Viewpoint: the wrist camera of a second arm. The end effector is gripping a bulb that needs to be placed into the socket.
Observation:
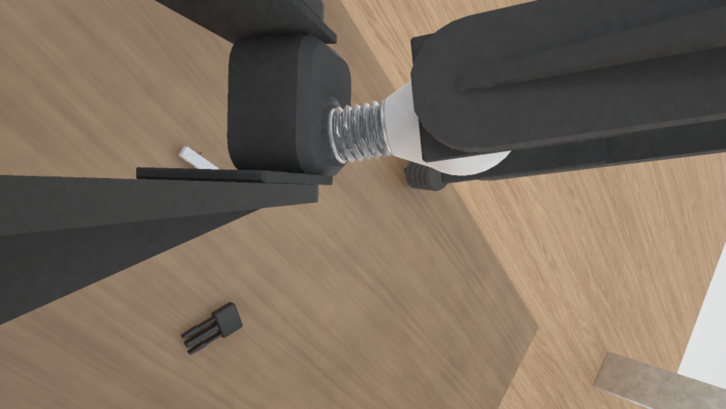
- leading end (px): (336, 136)
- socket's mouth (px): (332, 128)
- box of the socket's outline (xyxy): [321, 96, 343, 159]
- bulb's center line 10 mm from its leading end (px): (382, 128)
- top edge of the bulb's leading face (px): (332, 108)
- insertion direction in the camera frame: [-0.95, -0.04, 0.30]
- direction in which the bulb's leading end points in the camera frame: [-0.96, 0.12, 0.27]
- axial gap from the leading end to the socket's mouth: 1 mm
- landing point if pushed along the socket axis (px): (332, 136)
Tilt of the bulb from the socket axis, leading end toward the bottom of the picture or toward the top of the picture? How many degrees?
9° down
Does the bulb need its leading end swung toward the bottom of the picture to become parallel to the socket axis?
no
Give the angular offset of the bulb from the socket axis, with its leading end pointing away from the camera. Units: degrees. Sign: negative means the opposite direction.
-3
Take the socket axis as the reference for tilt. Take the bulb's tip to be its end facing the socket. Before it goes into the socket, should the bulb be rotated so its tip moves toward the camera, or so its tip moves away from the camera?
It should be rotated so its tip moves away from the camera.
